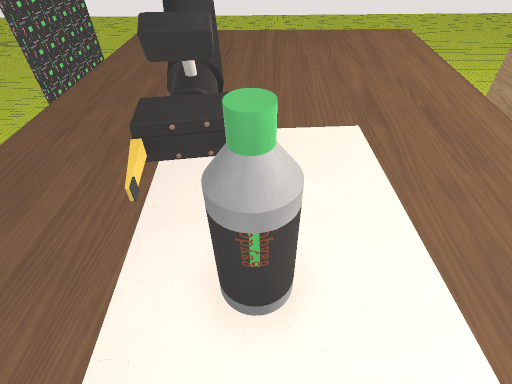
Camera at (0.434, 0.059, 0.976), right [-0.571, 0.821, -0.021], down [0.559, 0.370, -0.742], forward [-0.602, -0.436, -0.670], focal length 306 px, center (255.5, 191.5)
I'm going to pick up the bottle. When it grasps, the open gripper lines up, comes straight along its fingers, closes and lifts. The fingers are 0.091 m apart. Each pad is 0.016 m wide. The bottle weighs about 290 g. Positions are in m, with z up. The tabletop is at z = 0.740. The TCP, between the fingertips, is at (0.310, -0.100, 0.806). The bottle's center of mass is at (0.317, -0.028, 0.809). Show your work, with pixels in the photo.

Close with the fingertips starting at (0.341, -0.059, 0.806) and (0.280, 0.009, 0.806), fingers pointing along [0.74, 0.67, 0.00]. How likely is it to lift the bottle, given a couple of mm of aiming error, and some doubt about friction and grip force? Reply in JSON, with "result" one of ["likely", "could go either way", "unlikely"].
Open fingertips: (200, 234) and (323, 220)
Their height above the table: 0.066 m
Way in: clear.
The fingers overlap it by 0.029 m from their tips.
Width at the pads: 0.061 m
Once gripped, the pads press on it about 5° from head-on.
Weight: about 290 g
Center of mass: (254, 228)
The pads can hold that.
Answer: {"result": "likely"}
